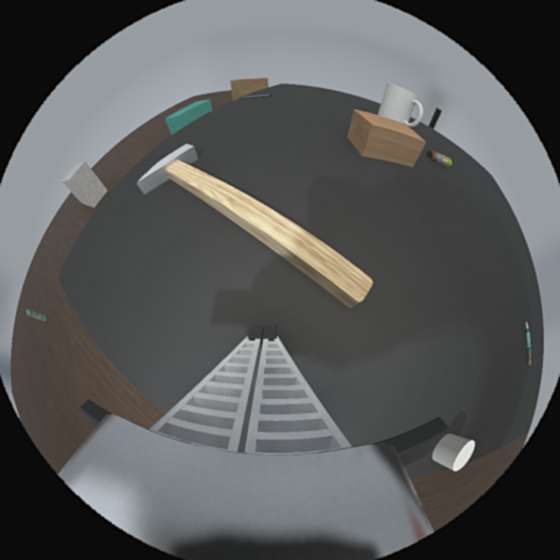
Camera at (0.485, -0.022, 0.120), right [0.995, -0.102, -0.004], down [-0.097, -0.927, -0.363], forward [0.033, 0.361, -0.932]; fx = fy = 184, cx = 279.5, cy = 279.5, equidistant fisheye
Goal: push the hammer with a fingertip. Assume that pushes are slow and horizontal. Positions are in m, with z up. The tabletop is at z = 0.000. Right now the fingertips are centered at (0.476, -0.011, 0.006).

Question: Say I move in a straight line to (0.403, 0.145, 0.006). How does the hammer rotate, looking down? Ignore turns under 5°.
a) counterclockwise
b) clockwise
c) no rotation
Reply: a

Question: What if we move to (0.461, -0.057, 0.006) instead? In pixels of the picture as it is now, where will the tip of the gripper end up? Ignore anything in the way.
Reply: (248, 403)

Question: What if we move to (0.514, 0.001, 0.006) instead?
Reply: (321, 306)
